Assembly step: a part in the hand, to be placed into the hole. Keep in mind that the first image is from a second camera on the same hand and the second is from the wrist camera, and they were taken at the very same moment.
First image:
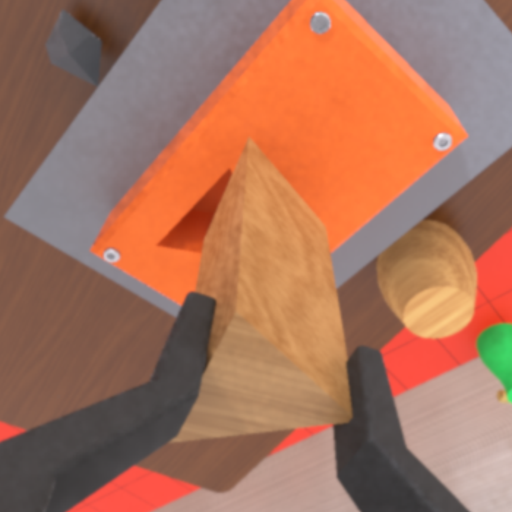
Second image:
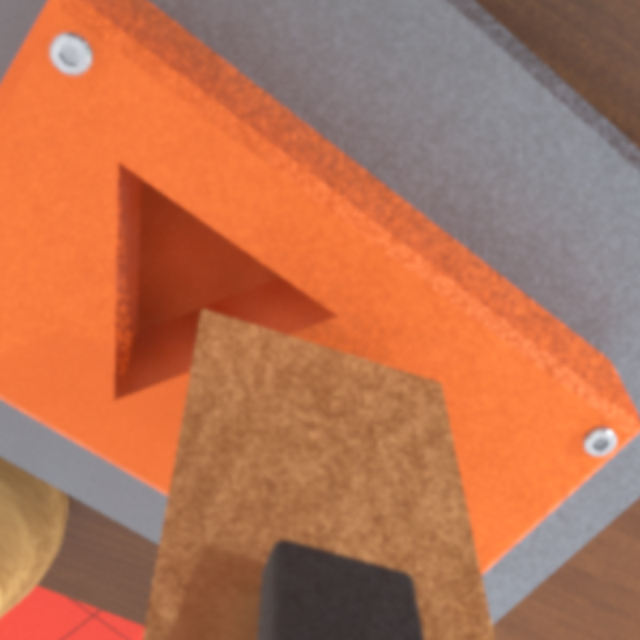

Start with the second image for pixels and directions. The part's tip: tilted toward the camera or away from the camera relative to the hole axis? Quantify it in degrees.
Toward, 2 deg
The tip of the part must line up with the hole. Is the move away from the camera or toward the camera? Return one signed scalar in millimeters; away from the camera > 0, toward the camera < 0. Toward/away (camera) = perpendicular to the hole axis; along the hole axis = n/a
-9.4
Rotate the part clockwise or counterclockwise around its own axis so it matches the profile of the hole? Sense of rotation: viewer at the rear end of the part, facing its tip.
Clockwise
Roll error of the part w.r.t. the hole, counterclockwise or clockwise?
Counterclockwise
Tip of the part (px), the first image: x=260, y=203
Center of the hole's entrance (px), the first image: x=219, y=228
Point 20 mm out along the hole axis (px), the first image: x=210, y=270
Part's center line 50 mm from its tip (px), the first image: x=256, y=339
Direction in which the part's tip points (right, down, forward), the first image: [-0.07, -0.55, 0.83]
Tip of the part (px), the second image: x=301, y=404
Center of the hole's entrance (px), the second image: x=191, y=298
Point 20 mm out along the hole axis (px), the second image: x=174, y=365
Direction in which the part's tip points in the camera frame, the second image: [-0.03, -0.59, 0.81]
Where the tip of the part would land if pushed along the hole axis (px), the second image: x=302, y=372
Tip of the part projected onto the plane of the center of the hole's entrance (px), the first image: x=261, y=186
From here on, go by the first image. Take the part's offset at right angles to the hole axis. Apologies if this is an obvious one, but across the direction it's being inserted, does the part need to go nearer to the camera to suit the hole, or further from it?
further
